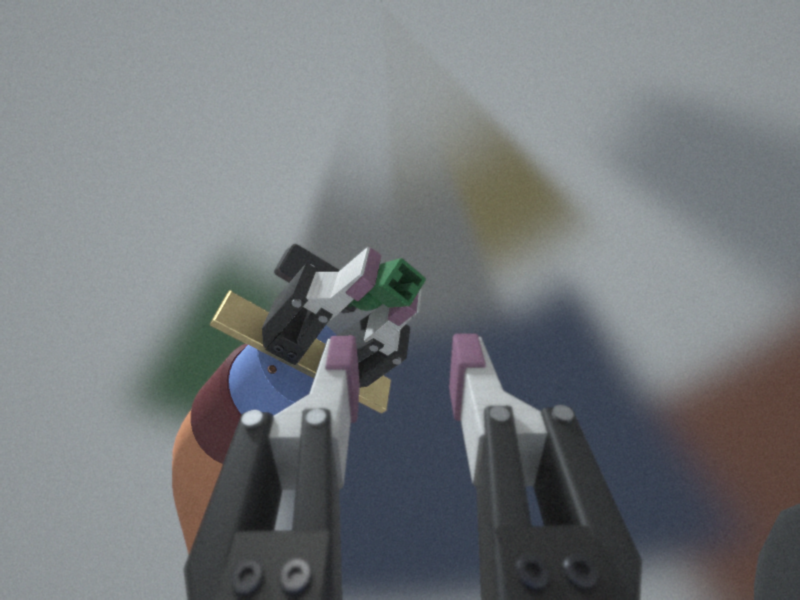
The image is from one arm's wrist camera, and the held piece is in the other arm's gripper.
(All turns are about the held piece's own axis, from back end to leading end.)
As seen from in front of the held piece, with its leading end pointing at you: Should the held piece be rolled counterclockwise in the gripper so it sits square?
yes

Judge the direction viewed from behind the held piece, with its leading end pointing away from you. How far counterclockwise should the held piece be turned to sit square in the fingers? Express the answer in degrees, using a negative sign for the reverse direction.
-6

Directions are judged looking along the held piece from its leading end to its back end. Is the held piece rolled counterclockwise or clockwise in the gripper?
clockwise
